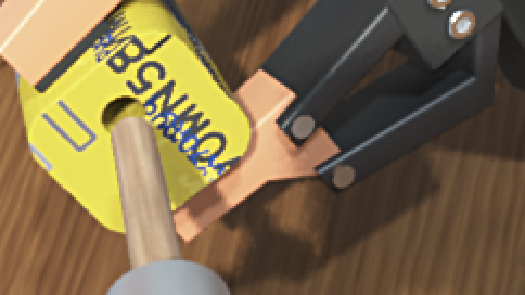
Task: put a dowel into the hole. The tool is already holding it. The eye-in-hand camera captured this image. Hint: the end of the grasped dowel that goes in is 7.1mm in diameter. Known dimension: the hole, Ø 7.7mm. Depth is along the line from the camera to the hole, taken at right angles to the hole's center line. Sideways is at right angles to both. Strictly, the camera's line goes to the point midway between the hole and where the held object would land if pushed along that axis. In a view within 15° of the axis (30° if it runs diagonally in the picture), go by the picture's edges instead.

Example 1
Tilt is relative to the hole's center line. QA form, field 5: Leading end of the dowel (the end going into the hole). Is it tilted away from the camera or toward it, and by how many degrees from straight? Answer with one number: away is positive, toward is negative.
-2°
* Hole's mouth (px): [124, 117]
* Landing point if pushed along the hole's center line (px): [119, 99]
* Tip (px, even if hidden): [131, 132]
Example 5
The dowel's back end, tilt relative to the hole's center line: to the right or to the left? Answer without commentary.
Left
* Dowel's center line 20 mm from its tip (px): [145, 204]
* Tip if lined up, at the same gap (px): [137, 151]
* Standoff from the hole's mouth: 12 mm
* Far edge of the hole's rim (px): [131, 136]
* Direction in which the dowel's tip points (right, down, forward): [-0.03, -0.62, 0.78]
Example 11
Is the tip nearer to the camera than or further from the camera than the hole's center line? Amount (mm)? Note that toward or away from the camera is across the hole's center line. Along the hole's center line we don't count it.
4 mm nearer
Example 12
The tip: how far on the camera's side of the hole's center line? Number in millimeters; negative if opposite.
4
